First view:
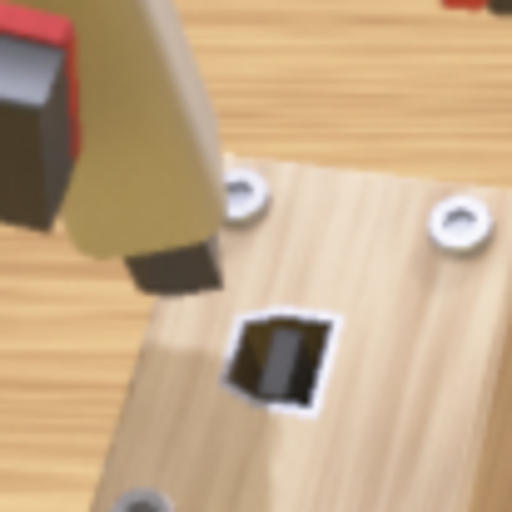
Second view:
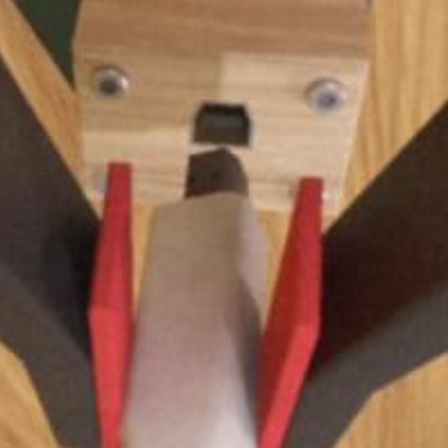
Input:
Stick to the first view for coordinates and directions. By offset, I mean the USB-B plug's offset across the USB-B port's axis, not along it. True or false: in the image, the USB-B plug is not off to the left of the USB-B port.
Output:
False

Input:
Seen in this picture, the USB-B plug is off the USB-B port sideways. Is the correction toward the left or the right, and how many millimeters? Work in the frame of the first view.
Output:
Toward the right, 4.9 mm

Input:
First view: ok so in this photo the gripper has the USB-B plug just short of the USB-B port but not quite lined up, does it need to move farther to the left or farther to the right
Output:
farther to the right

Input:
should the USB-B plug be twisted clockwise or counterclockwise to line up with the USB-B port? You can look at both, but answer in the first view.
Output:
clockwise

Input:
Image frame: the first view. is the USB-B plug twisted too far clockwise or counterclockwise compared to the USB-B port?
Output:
counterclockwise

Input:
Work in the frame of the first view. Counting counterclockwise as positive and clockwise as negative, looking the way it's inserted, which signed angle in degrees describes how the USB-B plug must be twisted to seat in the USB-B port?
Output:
-21°

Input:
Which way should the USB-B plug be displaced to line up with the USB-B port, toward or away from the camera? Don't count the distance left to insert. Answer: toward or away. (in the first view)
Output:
toward

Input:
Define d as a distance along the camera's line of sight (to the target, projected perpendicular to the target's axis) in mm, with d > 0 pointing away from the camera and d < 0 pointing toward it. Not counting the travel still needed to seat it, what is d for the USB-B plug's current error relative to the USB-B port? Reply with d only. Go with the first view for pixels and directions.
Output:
2.7

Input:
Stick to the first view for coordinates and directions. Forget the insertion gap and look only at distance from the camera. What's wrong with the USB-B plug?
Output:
Too far from the camera.
